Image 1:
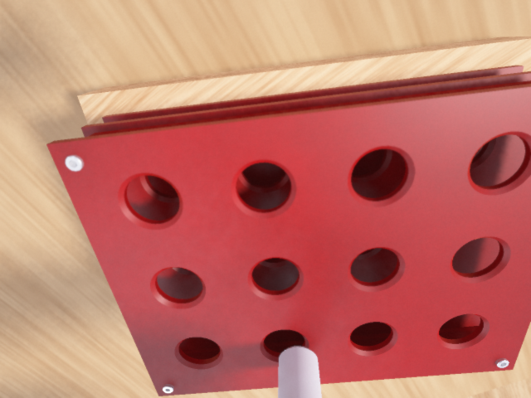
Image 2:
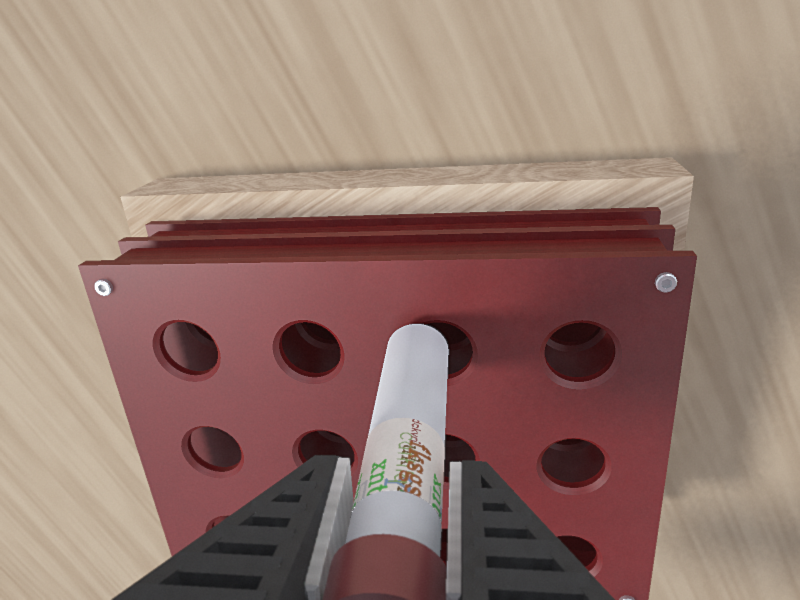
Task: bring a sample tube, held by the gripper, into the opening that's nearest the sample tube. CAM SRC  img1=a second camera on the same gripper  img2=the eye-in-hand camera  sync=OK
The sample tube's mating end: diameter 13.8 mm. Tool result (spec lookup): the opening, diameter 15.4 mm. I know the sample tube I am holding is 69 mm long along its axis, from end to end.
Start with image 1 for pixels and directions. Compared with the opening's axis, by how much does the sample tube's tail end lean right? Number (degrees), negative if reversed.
-3.1
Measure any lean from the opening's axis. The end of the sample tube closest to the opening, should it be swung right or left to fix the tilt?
It should be swung left.
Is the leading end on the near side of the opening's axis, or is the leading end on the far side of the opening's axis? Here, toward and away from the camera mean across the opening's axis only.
Far side
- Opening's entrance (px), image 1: (284, 346)
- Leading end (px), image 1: (298, 358)
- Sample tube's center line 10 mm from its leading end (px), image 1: (299, 385)
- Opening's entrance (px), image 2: (439, 354)
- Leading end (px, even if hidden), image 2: (417, 348)
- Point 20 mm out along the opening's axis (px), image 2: (430, 404)
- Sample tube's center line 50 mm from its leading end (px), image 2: (396, 519)
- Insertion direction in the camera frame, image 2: [0.15, -0.43, 0.89]
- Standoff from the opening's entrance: 2.7 mm
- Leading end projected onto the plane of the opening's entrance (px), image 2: (419, 342)
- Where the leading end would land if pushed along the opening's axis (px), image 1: (297, 351)
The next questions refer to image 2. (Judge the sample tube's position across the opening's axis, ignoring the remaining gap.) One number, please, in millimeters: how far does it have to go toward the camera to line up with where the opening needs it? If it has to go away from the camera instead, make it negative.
-2.0 mm
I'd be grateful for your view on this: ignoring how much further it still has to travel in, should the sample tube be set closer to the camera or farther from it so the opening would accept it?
farther
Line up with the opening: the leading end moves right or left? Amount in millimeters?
Right, 5.0 mm
